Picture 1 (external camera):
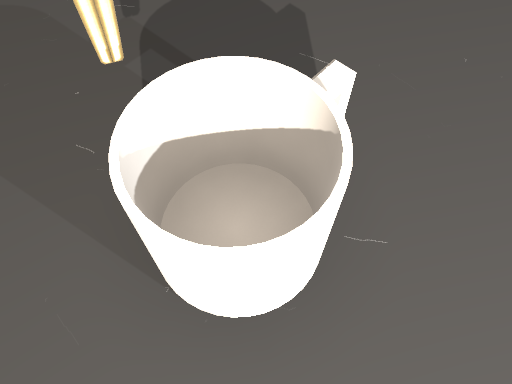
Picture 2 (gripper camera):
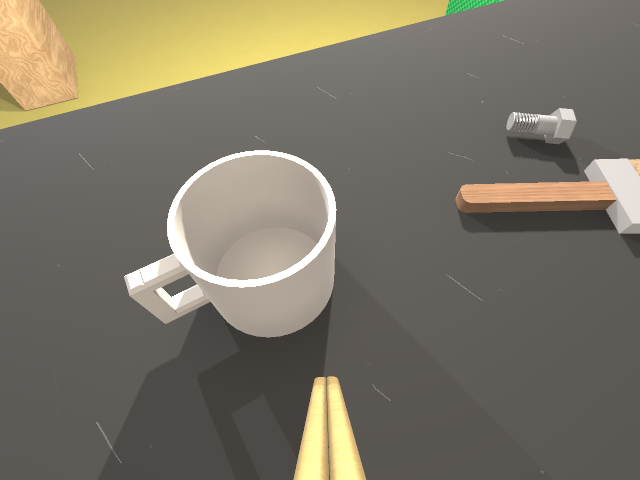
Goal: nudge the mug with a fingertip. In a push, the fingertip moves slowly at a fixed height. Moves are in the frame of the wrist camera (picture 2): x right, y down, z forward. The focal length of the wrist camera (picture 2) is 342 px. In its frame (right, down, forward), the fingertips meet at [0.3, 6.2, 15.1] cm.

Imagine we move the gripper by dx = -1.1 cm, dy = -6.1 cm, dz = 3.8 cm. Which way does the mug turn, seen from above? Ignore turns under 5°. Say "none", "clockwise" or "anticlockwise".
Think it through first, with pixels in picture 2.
The push goes from [326, 380] to [304, 241].
In picture 2, it goes mostly up.
The center of mass is at [257, 258]. Projected to the push's height, it's at [250, 239].
The push's line passes right of the center of mass.
Pushing up, right of the center of mass, turns it counterclockwise.
Answer: anticlockwise

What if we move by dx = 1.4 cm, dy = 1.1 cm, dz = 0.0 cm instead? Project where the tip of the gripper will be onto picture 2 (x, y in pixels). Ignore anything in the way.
[357, 404]

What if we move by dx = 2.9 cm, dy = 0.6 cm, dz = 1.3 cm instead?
[386, 382]
